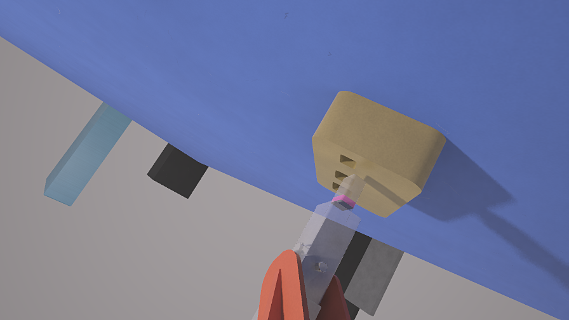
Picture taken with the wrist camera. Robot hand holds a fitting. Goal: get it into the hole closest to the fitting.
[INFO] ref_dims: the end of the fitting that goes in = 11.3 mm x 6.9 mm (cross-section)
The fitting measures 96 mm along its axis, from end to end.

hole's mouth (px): [347, 162]
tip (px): [355, 180]
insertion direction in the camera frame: [0.50, -0.85, 0.19]
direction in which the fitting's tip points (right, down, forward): [0.50, -0.79, 0.36]
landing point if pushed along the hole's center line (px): [359, 172]
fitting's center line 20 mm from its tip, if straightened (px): [334, 218]
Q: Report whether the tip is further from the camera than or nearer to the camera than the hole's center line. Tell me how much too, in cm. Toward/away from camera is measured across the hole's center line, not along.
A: 0.7 cm further
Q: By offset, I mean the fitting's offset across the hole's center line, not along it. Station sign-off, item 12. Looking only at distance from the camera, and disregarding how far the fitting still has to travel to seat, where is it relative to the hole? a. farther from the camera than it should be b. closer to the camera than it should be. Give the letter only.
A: a
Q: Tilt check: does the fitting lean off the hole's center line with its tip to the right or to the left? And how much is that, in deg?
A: 0°
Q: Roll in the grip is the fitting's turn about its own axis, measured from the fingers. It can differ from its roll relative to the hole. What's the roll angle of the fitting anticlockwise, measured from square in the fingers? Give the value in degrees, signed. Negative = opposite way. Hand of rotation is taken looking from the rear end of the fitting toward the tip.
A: 11
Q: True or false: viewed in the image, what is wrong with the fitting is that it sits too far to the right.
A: True
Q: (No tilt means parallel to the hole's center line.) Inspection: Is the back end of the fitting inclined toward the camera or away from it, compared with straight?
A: The back end is inclined 10° toward the camera.
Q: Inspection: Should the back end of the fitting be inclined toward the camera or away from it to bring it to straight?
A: The back end should be inclined 10° away from the camera.
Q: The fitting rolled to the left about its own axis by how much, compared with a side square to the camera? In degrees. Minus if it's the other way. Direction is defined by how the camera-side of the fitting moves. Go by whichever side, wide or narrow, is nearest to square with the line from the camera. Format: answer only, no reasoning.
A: -19
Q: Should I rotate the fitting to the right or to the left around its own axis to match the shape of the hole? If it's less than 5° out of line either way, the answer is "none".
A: left
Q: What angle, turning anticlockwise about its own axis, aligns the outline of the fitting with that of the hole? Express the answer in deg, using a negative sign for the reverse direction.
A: 21
